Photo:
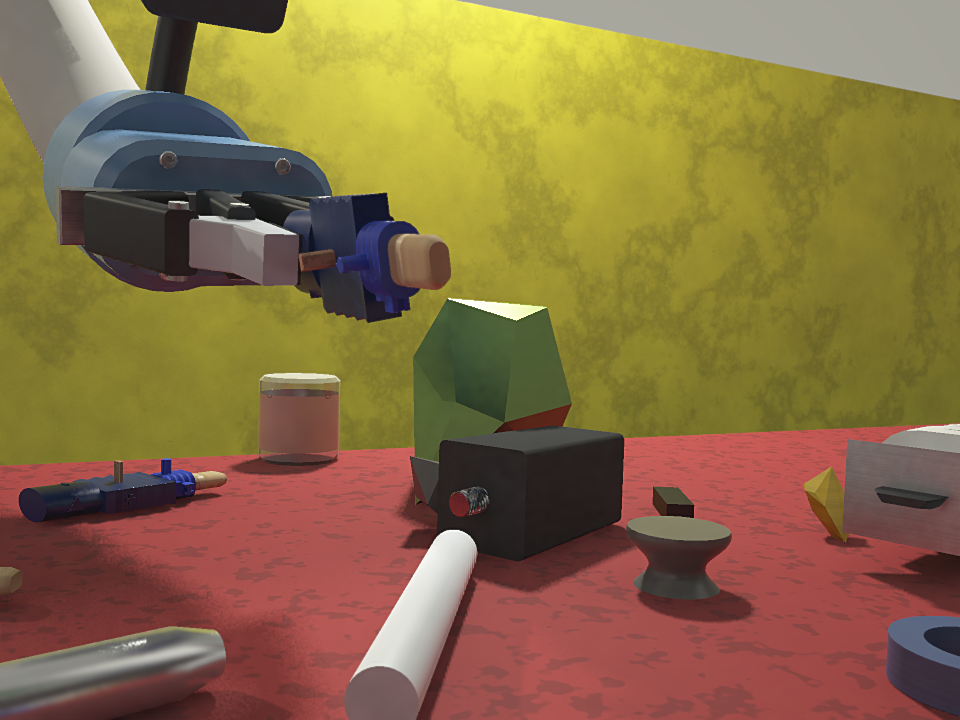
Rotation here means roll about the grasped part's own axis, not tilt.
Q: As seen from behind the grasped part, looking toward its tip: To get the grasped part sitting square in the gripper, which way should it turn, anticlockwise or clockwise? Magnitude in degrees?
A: Anticlockwise, 8°

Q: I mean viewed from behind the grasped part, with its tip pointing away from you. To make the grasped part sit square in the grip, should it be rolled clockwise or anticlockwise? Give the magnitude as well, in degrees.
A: Anticlockwise, 8°

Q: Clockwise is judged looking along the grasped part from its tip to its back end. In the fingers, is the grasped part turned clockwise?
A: No
